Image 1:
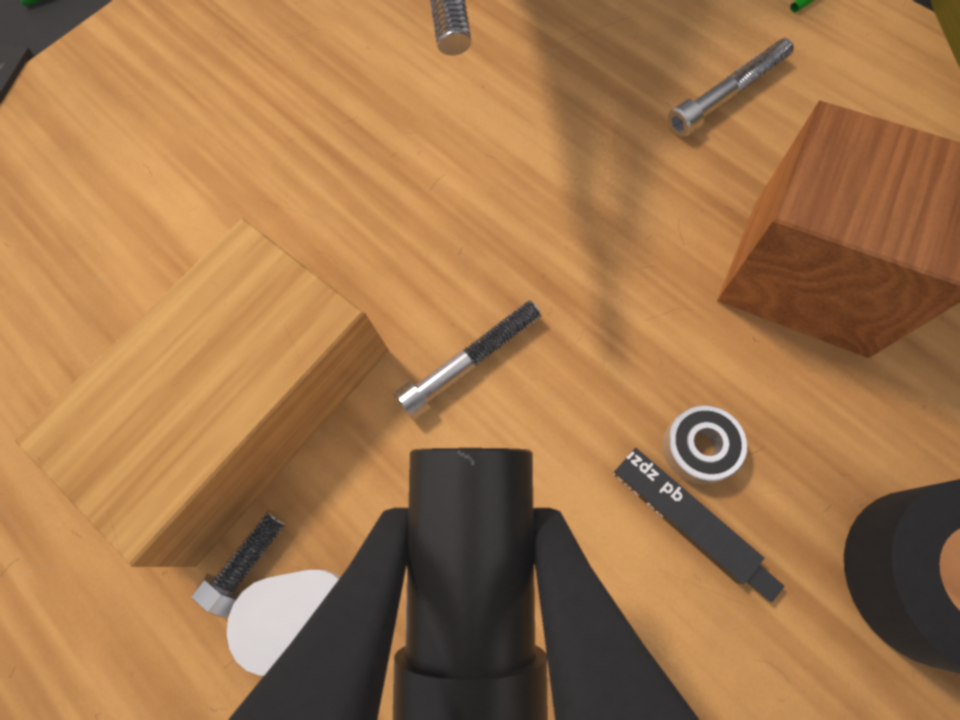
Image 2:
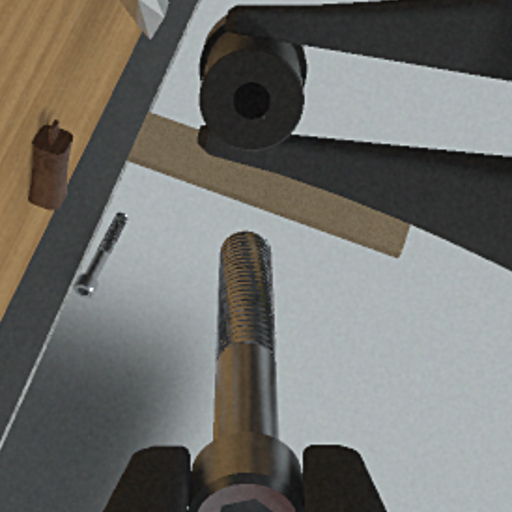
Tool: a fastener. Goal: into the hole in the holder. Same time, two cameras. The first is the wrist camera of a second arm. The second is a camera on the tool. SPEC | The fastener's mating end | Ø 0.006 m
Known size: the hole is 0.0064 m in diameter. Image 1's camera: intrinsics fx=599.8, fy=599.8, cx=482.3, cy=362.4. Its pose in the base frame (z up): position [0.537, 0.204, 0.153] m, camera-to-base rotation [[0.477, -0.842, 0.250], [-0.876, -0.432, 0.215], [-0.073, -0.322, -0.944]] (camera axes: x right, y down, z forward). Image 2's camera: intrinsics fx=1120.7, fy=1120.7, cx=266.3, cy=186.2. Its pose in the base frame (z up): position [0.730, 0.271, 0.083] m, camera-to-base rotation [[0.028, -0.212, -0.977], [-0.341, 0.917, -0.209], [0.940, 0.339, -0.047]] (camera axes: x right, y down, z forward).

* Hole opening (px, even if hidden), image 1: (471, 450)
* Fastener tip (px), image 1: (454, 44)
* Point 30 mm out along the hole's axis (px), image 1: (472, 255)
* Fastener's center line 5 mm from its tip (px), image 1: (450, 17)
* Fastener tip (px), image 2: (245, 252)
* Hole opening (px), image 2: (251, 100)
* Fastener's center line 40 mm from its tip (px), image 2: (246, 489)
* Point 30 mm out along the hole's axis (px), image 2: (249, 145)
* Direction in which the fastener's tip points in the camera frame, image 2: [-0.02, -0.43, 0.90]
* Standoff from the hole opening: 66 mm
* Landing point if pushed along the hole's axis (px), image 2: (251, 118)
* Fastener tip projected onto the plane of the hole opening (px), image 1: (450, 449)

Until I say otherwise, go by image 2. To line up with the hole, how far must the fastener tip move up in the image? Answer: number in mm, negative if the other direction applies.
3

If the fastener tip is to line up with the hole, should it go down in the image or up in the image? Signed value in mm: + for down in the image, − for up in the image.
-3

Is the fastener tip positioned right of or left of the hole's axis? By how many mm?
0 mm

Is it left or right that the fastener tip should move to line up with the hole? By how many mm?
0 mm

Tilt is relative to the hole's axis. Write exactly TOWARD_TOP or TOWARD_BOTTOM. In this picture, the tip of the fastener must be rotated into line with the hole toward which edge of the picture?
TOWARD_BOTTOM

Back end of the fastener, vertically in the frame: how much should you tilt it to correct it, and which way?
9°, up

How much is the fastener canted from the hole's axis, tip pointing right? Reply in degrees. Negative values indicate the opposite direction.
-1

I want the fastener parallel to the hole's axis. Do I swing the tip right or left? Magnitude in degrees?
Right, 1°

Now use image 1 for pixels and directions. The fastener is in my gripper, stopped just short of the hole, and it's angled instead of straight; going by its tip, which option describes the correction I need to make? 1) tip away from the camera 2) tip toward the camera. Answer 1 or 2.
2

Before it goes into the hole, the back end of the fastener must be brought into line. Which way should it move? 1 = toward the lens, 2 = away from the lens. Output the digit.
2
